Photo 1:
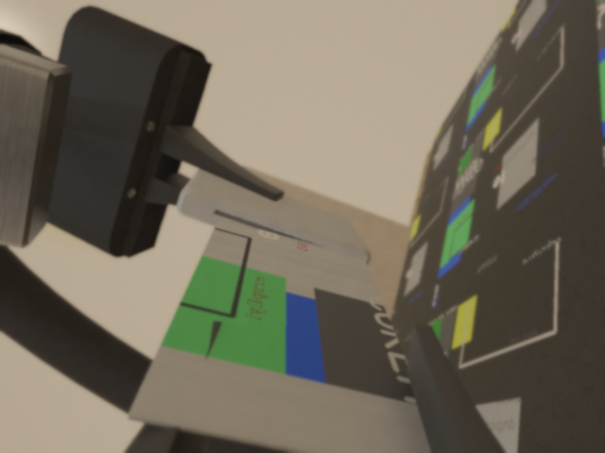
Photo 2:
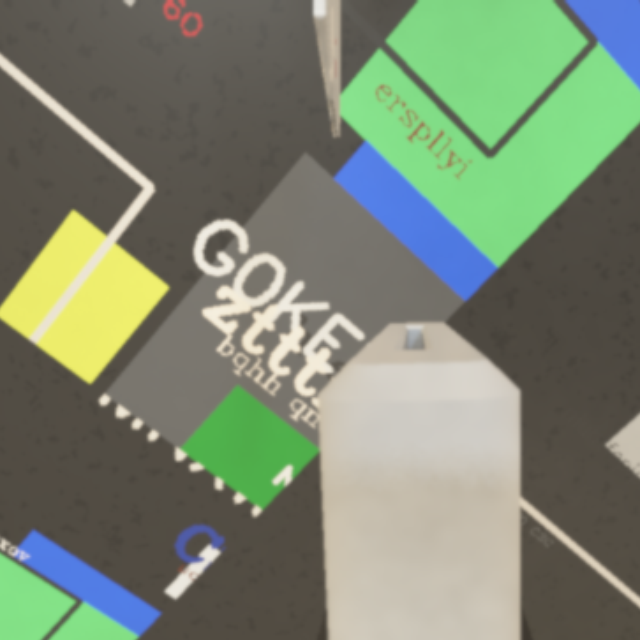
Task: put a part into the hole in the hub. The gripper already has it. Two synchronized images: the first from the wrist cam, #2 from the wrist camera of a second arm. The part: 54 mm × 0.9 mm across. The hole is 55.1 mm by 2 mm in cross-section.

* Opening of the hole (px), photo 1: [278, 234]
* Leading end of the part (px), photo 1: [293, 239]
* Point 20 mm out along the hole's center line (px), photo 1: [279, 252]
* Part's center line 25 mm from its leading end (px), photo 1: [294, 272]
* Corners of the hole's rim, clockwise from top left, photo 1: [216, 210], [337, 252], [335, 256], [215, 214]
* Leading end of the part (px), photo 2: [330, 96]
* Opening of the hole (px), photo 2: [414, 333]
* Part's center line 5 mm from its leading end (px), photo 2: [331, 48]
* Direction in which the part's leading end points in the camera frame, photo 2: [-0.02, 0.98, 0.20]
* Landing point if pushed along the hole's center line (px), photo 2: [340, 335]
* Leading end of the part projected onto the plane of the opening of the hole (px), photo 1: [288, 216]

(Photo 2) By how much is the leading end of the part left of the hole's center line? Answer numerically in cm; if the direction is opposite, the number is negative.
+0.86

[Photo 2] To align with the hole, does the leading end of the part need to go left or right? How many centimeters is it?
Right, 0.86 cm

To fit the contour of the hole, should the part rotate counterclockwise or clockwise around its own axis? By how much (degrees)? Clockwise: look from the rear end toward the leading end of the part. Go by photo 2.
Clockwise, 5°

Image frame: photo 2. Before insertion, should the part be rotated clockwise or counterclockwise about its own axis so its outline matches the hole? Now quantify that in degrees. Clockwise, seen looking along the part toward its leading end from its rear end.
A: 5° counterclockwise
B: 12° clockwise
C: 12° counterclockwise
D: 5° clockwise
D

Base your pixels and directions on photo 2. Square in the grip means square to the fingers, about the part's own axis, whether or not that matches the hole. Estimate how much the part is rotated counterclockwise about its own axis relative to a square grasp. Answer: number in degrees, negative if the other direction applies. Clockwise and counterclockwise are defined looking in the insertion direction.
-18

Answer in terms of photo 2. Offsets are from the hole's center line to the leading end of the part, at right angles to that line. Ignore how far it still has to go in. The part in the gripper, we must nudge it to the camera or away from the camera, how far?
To the camera, 2.0 mm.

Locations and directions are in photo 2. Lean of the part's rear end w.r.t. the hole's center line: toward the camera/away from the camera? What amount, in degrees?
Toward, 2°

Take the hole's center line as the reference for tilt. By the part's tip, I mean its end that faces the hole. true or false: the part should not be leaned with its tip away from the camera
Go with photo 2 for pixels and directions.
true

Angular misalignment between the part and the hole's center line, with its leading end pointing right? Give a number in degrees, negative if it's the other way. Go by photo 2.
-3
